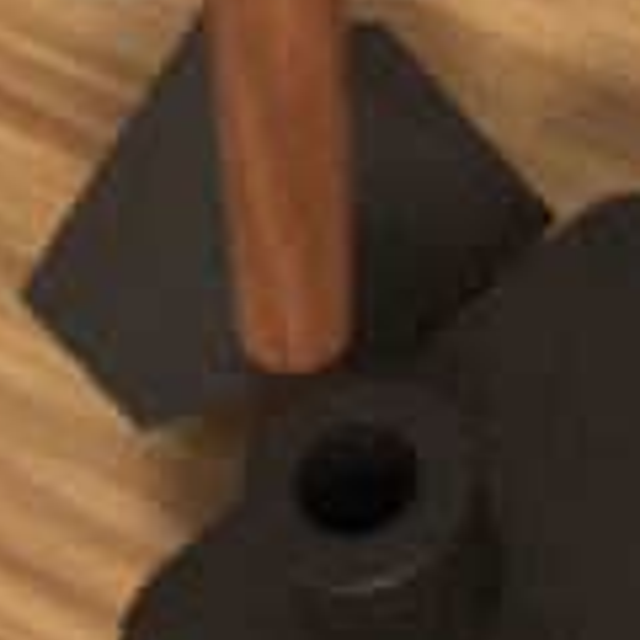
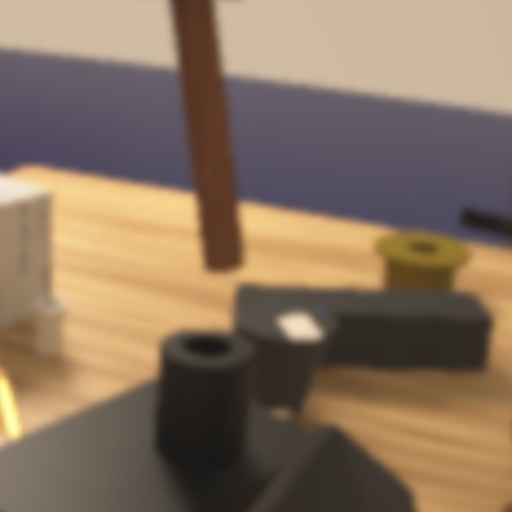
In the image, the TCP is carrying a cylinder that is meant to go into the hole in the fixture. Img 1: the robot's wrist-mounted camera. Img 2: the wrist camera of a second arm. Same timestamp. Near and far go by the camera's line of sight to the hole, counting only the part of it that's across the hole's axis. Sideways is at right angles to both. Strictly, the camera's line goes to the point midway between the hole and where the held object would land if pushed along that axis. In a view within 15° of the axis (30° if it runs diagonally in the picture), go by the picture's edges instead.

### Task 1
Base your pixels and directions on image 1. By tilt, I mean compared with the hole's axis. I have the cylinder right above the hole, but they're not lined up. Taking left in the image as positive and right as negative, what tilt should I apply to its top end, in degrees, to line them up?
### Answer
9°

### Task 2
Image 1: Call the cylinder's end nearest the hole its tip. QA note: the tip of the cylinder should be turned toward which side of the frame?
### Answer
Right

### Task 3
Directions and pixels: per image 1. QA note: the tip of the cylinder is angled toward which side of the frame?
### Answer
Left

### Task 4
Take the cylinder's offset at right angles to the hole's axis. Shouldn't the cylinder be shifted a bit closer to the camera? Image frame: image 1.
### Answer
Yes
